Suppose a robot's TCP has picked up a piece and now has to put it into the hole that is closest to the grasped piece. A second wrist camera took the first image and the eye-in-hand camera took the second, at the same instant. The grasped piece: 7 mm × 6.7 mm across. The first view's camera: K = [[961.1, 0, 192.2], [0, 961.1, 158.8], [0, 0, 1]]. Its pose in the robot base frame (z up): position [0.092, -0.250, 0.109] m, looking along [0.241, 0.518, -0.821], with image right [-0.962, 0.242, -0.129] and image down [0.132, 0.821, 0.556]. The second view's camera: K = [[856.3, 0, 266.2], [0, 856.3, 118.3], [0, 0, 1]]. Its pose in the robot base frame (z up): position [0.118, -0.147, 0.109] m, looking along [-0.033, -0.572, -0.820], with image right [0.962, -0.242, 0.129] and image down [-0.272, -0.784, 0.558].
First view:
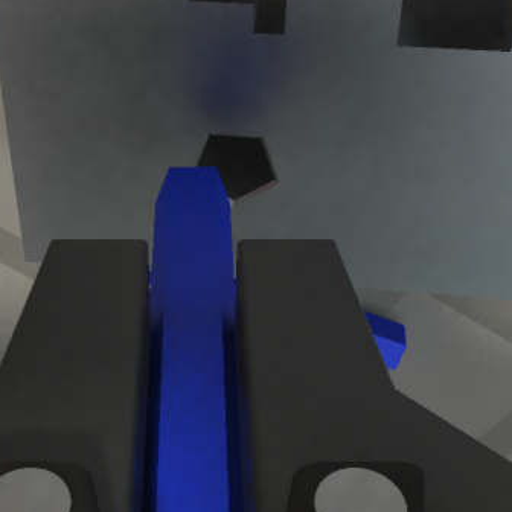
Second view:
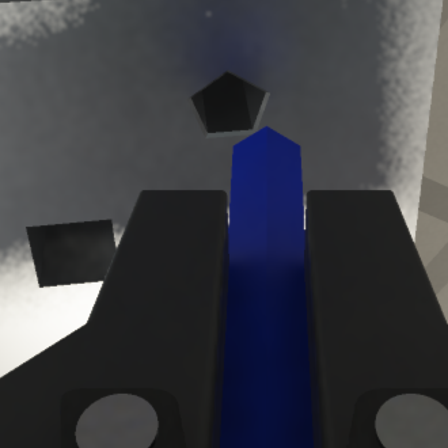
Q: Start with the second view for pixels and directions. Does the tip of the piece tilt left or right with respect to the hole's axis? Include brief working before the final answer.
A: Tip at (266, 152)
30 mm back along its center line: (266, 387)
If it were straight, that would be at (317, 385)
The difference has a component of 50.5 px left
At about 13.16 px/mm, that's 50.5 / 13.16 = 3.8 mm
Its tail end leans asin(3.8 / 30) = 7° that way, so its tip points right
=> right
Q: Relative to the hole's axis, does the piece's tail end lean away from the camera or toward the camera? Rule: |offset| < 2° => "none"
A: none
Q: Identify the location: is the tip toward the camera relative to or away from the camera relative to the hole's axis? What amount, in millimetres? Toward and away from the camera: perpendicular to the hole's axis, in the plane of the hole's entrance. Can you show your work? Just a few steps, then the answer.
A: The second view: tip at (266, 152), hole at (229, 107)
The first view: tip at (192, 191), hole at (233, 168)
Let g be the gap along the axis, d the offset away from the second view's camera, and s the offset to the right in the second view
s ≈ 3.0 mm
In the second view it looks 5.3 mm out along the axis: 0.55 g + 0.83 d - 0.02 s = 5.3
In the first view it looks 2.7 mm out along the axis: 0.57 g - 0.79 d + 0.21 s = 2.7
Solving: g = 6.6 mm, d = 2.1 mm
=> away, 2.1 mm
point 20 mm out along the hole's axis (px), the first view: (210, 305)
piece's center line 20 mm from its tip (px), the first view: (192, 346)
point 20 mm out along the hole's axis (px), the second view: (250, 228)
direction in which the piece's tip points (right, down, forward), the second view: [0.00, -0.56, 0.83]
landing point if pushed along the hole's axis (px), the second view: (259, 117)
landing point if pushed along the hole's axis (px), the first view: (201, 152)
